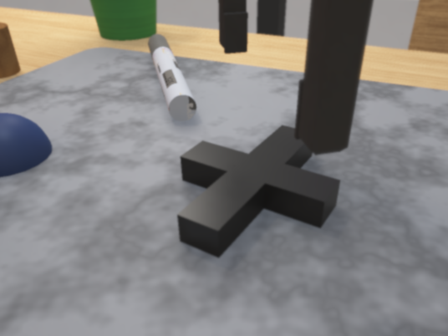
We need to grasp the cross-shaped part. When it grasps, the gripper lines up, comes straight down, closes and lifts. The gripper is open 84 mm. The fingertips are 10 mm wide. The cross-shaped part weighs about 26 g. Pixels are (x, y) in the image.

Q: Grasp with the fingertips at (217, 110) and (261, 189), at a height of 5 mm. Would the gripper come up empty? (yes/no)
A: yes
